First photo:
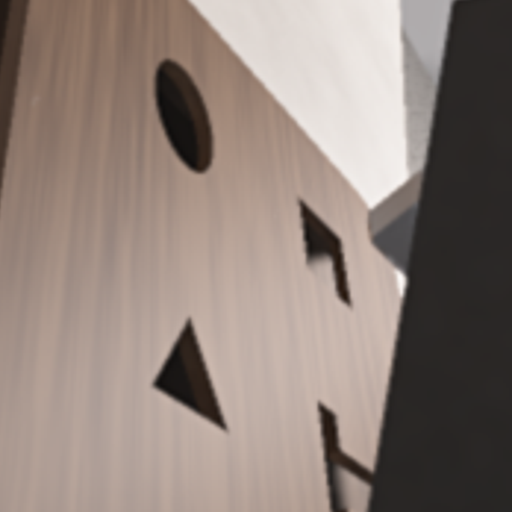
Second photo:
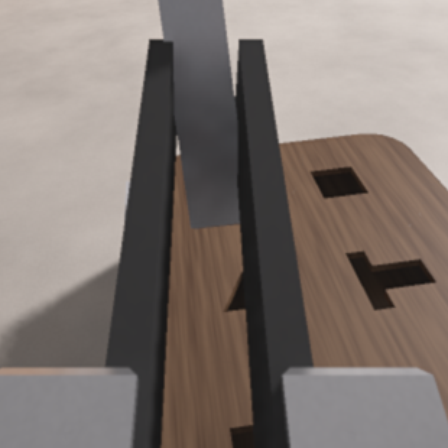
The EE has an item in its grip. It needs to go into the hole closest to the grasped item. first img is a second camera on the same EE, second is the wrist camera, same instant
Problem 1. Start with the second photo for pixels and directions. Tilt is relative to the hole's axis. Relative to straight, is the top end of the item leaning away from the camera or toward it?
It leans 17 degrees away from the camera.
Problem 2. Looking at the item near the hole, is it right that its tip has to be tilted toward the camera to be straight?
No
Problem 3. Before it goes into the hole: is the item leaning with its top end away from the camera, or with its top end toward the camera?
away
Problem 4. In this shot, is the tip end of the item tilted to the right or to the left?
It's tilted to the right.
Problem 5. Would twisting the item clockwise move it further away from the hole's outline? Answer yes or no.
Yes
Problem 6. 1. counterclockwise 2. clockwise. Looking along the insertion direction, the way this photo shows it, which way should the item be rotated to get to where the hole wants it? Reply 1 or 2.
1
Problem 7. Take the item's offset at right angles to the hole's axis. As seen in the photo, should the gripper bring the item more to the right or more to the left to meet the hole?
It should bring it more to the right.
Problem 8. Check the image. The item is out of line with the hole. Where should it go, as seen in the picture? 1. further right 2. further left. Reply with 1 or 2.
1
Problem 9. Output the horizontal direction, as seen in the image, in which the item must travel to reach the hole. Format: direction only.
right
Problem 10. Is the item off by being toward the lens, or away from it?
Toward the lens, 0.9 mm.
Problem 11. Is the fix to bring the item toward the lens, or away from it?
Away from the lens, 0.9 mm.
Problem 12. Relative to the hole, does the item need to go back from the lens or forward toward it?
Back from the lens, 0.9 mm.
